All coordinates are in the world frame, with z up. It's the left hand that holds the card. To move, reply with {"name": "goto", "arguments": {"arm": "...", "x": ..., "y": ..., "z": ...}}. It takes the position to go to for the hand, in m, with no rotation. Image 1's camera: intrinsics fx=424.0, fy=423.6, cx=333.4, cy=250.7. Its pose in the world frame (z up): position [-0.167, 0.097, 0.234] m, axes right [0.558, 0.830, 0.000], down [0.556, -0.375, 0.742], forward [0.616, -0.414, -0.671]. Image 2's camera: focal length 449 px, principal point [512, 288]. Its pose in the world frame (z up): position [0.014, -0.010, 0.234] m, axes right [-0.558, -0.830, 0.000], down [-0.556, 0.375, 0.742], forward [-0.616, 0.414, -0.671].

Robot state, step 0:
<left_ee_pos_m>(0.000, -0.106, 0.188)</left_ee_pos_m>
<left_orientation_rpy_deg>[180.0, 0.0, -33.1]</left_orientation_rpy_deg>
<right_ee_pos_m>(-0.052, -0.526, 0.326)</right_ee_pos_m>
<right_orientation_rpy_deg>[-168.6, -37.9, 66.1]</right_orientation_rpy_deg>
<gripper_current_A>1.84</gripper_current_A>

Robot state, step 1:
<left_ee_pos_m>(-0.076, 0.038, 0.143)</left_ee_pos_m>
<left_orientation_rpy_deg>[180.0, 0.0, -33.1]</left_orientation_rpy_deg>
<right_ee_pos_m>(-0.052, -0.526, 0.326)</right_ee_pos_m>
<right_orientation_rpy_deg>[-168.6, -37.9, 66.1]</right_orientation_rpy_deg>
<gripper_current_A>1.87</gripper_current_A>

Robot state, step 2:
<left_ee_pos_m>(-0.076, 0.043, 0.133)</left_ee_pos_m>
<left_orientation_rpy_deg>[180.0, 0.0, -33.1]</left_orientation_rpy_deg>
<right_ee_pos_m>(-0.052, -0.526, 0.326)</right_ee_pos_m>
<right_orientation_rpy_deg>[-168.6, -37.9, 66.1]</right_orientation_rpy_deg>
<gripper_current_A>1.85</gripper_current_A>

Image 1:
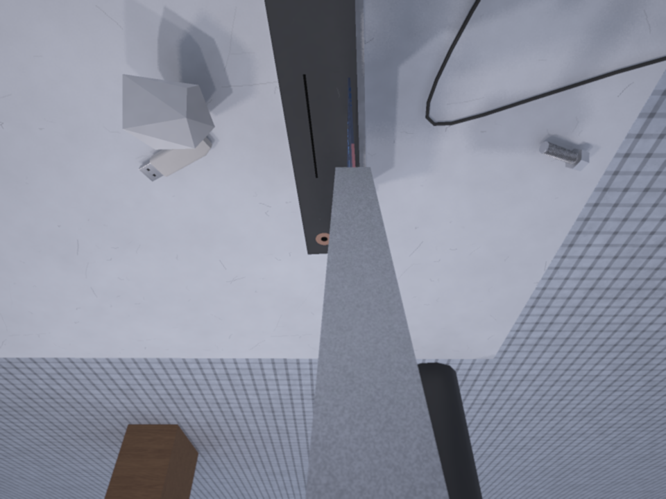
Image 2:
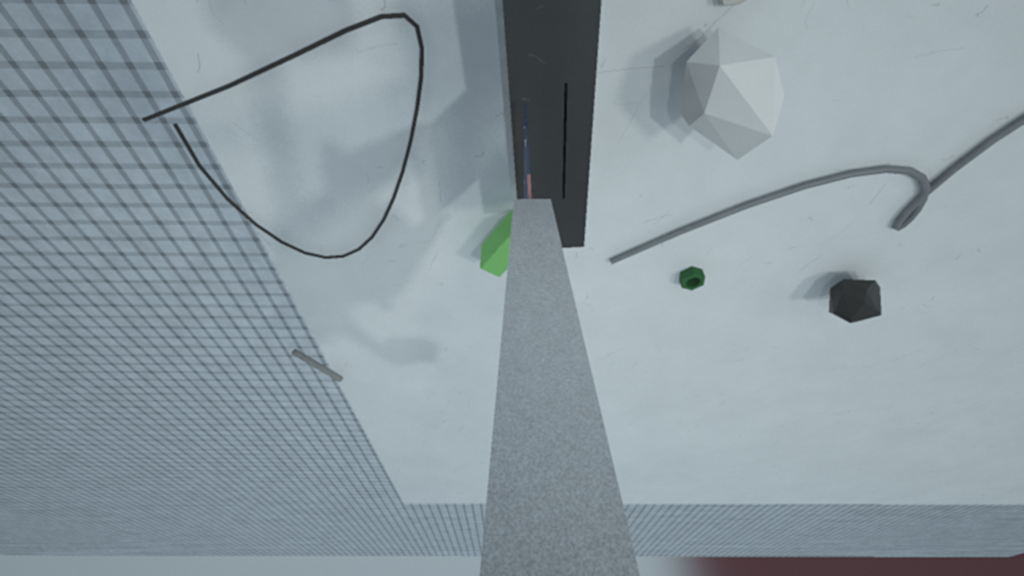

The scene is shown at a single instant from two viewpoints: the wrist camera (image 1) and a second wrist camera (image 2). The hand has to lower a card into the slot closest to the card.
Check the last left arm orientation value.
[180.0, 0.0, -33.1]
